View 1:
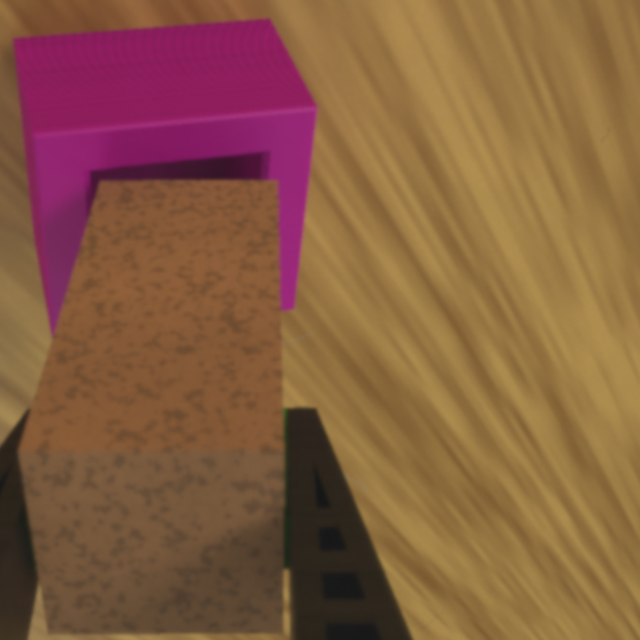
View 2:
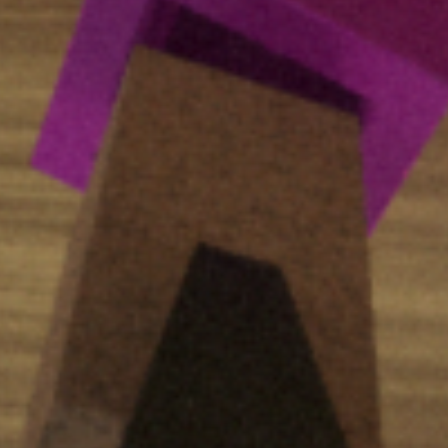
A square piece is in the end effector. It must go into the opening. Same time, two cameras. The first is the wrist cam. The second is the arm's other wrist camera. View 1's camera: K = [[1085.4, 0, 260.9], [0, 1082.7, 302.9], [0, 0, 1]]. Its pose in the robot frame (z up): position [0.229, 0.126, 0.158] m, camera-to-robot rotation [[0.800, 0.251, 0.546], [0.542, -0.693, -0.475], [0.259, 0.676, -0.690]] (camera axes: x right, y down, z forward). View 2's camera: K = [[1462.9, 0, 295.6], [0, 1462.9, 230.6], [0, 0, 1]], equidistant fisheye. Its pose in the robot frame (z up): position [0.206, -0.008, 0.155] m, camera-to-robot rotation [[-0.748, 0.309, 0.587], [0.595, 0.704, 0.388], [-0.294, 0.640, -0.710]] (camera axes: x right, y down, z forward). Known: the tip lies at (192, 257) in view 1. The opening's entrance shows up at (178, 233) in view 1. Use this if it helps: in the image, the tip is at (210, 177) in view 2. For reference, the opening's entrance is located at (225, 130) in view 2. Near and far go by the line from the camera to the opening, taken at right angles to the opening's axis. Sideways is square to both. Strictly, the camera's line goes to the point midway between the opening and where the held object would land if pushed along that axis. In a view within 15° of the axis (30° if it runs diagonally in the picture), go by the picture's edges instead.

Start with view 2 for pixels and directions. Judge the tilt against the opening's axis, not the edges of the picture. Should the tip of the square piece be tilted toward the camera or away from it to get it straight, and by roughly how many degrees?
Toward the camera, 17°
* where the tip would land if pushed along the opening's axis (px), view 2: (231, 138)
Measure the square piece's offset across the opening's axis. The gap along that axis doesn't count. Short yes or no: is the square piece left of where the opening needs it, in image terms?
No
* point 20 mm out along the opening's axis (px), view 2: (164, 240)
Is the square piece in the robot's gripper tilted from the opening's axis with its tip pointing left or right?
left
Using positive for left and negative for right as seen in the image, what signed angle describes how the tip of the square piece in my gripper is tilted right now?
11°
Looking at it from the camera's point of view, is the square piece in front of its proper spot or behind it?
behind
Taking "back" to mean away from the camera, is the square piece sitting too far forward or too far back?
too far back
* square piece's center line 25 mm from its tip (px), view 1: (181, 349)
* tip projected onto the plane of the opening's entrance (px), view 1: (182, 227)
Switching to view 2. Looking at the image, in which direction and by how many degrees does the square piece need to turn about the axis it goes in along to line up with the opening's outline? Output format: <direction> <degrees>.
clockwise 3
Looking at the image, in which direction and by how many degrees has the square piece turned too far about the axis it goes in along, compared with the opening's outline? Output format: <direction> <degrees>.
counterclockwise 3
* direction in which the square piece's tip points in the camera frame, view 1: [0.00, -0.53, 0.85]
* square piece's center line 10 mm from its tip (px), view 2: (205, 223)
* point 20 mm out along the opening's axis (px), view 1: (206, 319)
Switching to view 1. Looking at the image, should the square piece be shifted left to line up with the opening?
Yes
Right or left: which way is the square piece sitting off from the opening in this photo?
right
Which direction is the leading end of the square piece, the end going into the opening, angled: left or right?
right
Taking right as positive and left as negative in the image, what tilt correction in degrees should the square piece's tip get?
-12°
